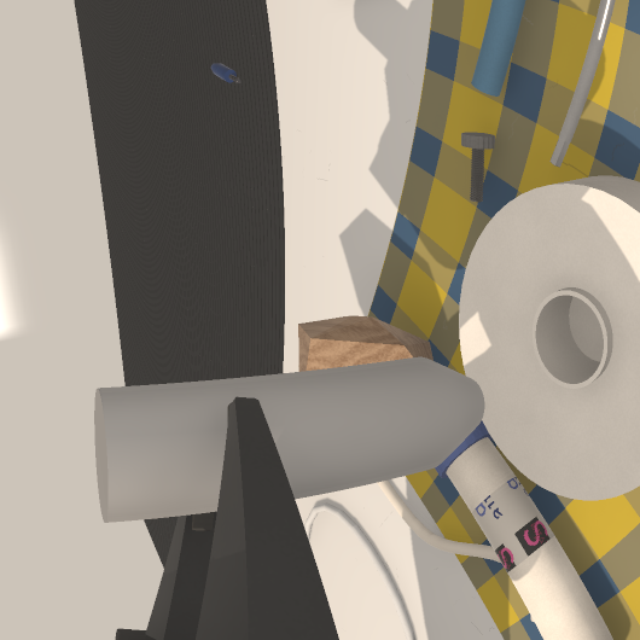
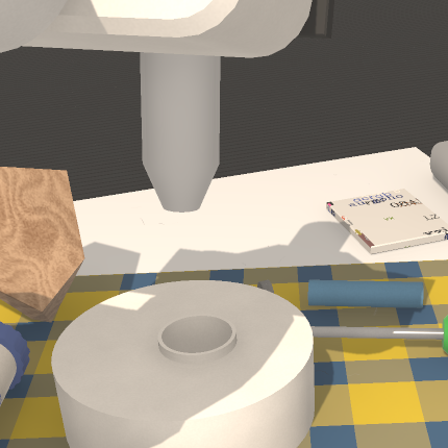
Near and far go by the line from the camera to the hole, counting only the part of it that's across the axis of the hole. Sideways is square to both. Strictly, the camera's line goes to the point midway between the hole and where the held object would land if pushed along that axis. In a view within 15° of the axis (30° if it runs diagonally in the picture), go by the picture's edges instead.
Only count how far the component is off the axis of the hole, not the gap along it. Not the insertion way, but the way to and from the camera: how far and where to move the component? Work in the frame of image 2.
2.1 mm farther from the camera
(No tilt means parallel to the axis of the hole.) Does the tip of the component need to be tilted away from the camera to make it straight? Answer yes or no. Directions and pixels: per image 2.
yes
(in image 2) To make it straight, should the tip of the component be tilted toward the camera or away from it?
The tip should be tilted 8° away from the camera.
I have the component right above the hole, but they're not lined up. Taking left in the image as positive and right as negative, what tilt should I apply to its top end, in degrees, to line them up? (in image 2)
5°
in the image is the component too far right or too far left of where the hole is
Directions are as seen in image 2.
too far left
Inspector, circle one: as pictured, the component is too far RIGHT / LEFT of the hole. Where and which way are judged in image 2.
Left
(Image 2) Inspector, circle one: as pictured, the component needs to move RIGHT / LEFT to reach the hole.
Right
